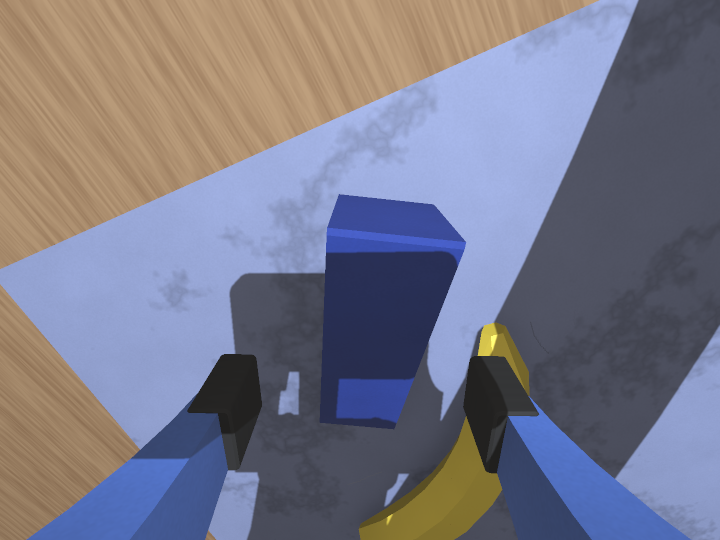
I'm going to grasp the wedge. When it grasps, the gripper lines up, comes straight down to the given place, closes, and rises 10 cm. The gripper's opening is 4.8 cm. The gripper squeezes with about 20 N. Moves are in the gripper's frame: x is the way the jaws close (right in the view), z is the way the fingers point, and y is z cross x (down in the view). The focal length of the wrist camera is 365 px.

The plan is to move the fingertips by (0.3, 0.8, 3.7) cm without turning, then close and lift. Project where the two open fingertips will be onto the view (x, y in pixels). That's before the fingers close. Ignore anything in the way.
(300, 328) and (443, 329)

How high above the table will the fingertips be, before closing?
2.8 cm

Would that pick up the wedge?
Yes

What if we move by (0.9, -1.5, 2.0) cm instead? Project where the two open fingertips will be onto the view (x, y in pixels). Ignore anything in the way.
(307, 286) and (486, 287)

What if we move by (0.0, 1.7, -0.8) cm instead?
(258, 461) and (466, 463)

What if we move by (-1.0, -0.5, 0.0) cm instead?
(215, 361) and (425, 362)

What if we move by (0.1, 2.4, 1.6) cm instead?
(285, 410) and (445, 411)
